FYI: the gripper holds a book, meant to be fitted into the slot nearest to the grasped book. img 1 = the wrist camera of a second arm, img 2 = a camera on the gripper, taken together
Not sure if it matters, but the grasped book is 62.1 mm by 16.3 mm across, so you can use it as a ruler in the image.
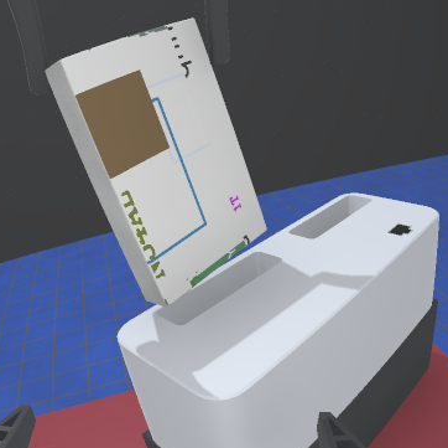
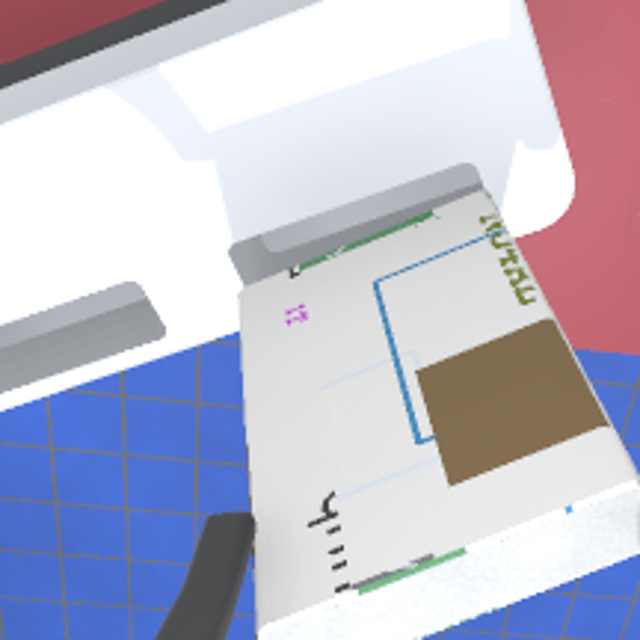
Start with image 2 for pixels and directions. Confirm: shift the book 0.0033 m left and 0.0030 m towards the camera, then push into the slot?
Not yet. Tilt the book's tail end 10° left and 5° towards the camera, pivoting on its leading end. Then make that move, and guide it straight in.

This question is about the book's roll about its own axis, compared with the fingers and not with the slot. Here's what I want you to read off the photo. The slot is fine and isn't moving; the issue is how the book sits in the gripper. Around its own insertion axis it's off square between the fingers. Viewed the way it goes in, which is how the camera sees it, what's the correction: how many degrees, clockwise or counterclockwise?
19 degrees clockwise

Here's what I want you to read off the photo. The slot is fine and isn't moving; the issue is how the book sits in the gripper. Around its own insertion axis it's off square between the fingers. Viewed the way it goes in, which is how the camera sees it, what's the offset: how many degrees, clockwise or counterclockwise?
19 degrees counterclockwise

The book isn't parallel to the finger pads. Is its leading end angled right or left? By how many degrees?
Left, 12°
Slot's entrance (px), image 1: [223, 284]
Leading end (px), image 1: [210, 262]
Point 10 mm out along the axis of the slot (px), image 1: [219, 264]
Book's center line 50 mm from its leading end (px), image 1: [167, 153]
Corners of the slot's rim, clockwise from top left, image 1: [153, 312], [256, 250], [284, 259], [180, 327]
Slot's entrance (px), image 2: [360, 236]
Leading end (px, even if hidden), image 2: [372, 267]
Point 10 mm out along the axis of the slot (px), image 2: [359, 253]
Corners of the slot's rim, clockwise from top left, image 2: [223, 246], [474, 158], [497, 225], [255, 307]
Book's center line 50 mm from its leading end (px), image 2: [409, 399]
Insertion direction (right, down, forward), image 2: [-0.05, -0.53, 0.85]
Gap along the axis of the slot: 0.0103 m
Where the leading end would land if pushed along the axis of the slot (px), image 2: [373, 248]
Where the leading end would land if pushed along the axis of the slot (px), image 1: [213, 283]

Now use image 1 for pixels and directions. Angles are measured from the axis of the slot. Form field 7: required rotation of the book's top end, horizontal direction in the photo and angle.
Right, 10°

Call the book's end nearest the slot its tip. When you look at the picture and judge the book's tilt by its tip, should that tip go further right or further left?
The tip should go further left.
